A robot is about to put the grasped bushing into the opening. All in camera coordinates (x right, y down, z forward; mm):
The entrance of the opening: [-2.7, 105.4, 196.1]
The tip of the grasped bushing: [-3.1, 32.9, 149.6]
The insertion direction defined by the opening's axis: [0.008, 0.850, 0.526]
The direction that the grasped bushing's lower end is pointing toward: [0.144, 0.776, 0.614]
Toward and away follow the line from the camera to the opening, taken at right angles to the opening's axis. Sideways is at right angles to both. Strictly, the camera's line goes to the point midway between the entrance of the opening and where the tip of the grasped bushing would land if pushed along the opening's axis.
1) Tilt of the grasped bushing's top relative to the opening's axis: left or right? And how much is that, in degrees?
left, 8°

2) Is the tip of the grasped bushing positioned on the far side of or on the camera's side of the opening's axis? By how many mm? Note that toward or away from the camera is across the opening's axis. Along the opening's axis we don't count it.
camera's side, 1.4 mm

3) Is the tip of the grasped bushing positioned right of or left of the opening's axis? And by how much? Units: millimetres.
right, 0.2 mm

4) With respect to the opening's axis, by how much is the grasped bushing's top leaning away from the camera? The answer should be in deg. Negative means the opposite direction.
-6
